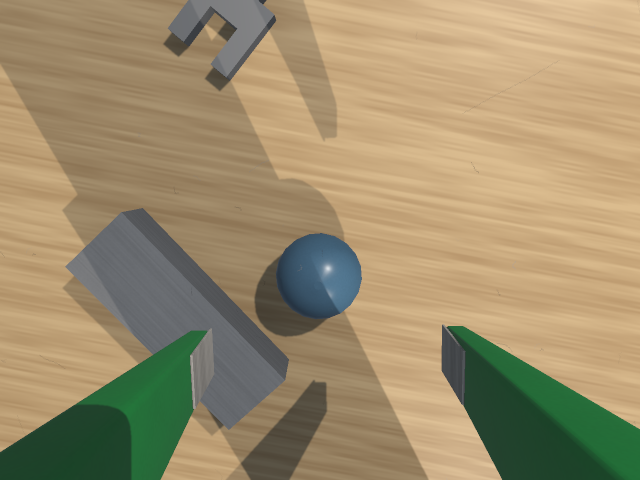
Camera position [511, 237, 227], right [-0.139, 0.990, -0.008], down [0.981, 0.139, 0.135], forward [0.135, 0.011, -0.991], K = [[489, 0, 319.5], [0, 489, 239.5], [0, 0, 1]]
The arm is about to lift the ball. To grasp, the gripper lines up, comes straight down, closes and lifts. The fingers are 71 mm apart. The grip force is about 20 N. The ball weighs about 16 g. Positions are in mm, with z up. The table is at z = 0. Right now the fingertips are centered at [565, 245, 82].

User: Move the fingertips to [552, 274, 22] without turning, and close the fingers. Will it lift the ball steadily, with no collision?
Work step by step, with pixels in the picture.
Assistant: Open fingertips: [314, 281] and [480, 278]
Their height above the table: 22 mm
Way in: a finger hits the ball at [313, 285].
Answer: No
